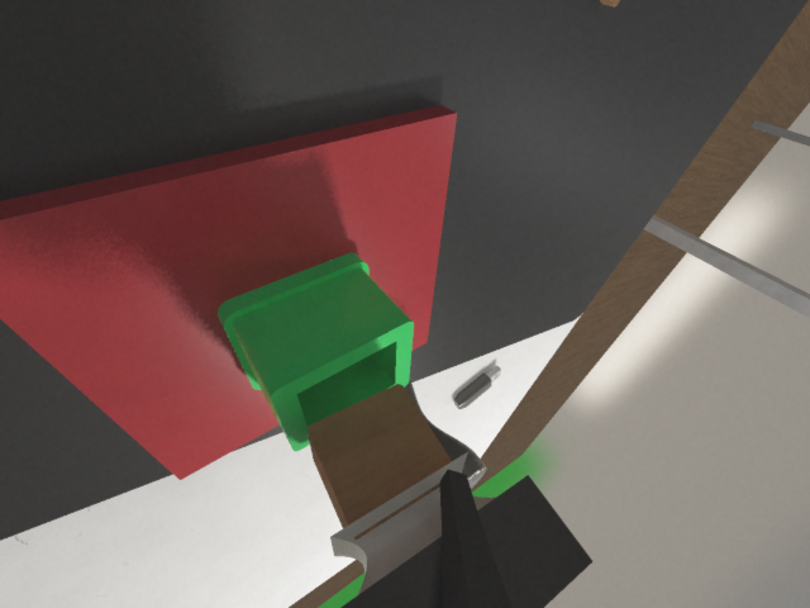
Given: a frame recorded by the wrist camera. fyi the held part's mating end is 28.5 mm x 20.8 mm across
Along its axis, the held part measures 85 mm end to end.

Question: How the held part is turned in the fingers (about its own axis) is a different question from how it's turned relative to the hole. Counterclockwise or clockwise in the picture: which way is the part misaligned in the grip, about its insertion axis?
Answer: counterclockwise
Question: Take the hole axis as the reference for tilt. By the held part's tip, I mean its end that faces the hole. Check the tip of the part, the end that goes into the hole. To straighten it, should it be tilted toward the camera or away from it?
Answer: Away from it
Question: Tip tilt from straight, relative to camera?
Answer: 2.5° toward the camera.
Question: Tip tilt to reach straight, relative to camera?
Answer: 2.5° away from the camera.
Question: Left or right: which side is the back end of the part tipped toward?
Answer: Left
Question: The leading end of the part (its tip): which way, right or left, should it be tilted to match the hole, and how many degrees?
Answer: Left, 5.4°
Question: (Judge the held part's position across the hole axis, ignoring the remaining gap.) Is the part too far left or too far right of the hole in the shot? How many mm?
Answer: Left, 4.4 mm
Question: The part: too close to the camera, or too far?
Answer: Too far
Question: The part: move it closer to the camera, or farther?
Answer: Closer
